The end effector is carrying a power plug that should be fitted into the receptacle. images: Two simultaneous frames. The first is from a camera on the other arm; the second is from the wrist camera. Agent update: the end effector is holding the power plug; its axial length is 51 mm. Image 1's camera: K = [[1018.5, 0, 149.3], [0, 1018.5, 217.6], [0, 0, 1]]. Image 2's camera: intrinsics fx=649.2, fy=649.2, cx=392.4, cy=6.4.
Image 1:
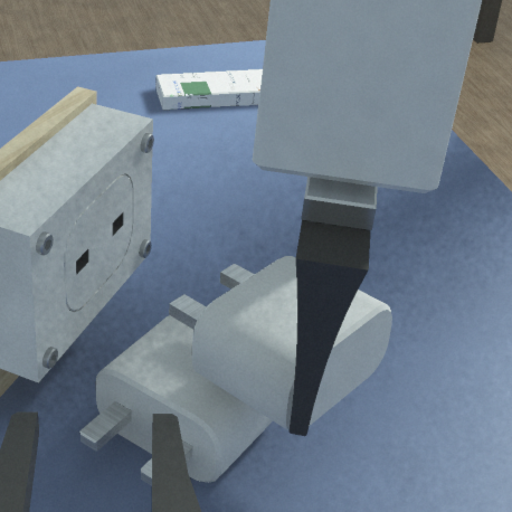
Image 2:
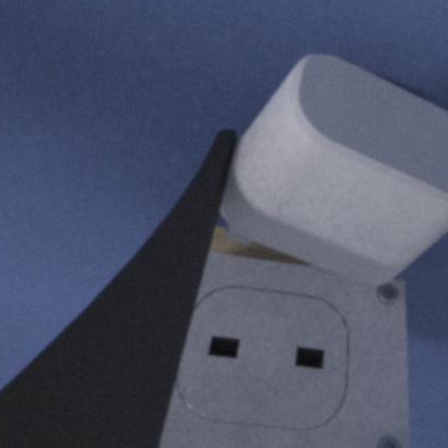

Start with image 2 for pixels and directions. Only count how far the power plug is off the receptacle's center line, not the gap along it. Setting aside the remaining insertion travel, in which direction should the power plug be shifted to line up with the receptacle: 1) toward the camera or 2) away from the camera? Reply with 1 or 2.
1
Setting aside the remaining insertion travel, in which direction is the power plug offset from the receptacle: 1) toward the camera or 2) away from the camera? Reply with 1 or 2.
2
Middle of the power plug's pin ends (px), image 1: (201, 287)
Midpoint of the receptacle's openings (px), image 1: (100, 242)
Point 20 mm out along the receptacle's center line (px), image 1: (161, 260)
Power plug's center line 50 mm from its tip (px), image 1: (341, 367)
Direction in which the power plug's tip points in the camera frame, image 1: [-0.71, -0.38, 0.59]
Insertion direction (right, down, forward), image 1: [-0.89, -0.26, 0.36]
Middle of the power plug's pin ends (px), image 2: (279, 250)
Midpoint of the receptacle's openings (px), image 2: (267, 352)
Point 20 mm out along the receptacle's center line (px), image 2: (280, 310)
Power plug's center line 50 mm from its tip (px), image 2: (394, 128)
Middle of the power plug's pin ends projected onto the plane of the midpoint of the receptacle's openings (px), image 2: (259, 321)
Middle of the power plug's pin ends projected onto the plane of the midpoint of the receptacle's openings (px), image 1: (106, 257)
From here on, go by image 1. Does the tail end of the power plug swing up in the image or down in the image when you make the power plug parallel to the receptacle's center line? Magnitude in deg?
Up, 10°
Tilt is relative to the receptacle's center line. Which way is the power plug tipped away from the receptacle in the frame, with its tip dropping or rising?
rising
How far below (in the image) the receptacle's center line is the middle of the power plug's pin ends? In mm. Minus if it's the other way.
4
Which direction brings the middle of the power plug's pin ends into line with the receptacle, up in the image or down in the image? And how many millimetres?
Up, 4 mm
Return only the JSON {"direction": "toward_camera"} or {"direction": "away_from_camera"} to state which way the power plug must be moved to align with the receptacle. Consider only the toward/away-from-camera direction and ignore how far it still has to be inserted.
{"direction": "toward_camera"}
